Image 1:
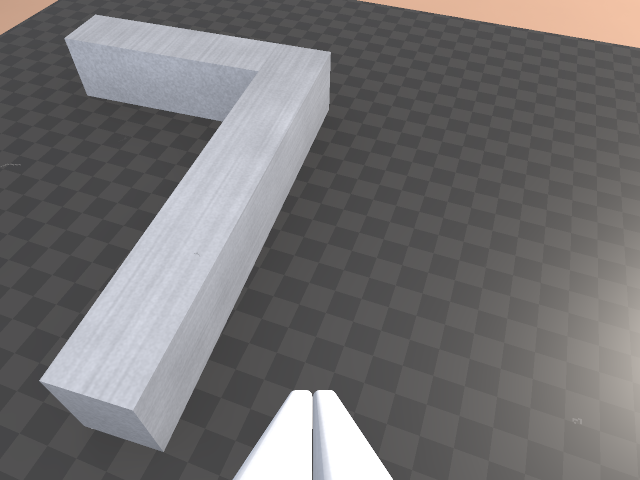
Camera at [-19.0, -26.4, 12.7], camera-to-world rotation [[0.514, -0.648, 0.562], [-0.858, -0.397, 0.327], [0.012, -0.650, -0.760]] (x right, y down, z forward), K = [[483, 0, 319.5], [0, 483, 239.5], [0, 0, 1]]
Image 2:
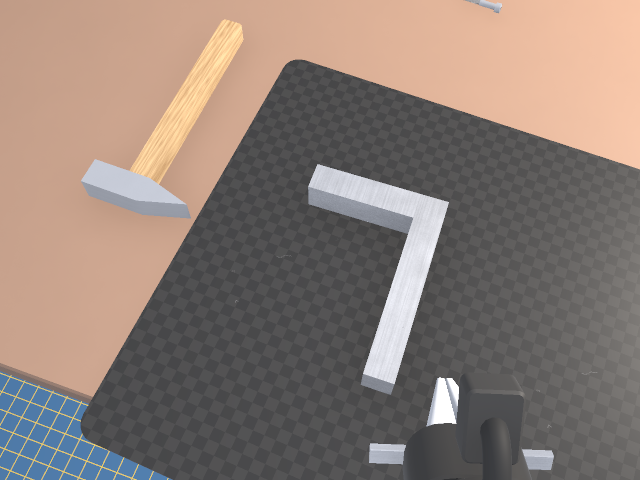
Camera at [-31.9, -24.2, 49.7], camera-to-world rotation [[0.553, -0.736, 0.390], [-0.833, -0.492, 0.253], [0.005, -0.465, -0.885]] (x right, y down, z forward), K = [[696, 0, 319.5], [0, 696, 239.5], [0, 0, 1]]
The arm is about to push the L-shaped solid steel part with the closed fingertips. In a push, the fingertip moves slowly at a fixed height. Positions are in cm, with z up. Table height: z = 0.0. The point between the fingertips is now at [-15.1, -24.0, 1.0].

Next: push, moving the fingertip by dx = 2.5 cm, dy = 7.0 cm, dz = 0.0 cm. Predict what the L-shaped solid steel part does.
It slides, and turns clockwise by about 20° (seen from above).

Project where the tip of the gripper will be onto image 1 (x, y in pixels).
[168, 231]

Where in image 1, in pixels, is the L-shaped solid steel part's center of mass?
[210, 143]

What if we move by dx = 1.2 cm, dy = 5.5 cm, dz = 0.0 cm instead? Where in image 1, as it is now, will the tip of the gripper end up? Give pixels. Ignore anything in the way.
[177, 277]

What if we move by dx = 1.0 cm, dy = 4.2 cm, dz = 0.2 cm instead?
[202, 298]
